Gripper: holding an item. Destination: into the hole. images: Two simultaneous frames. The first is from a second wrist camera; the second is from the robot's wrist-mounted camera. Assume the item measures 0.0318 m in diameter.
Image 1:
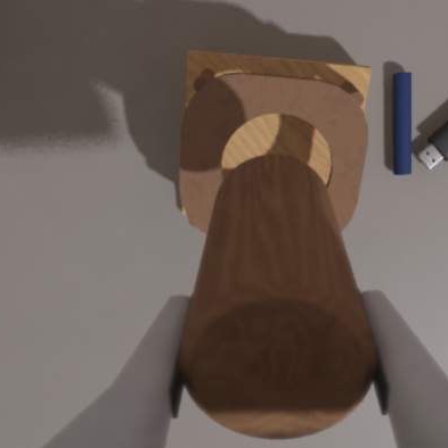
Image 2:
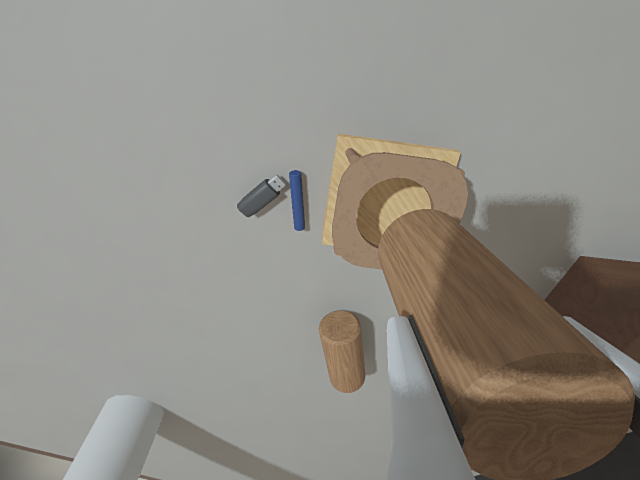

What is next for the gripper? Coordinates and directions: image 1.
It's lined up and straight, so guide it straight in.
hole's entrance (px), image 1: x=276, y=169
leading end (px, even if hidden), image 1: x=272, y=208
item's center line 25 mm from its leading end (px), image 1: x=273, y=246
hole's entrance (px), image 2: x=394, y=216
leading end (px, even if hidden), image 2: x=419, y=247
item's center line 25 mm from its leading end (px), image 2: x=442, y=282
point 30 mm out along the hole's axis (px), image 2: x=411, y=242
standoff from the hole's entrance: 35.0 mm
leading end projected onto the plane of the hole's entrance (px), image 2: x=398, y=215
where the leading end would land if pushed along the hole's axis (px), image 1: x=271, y=170
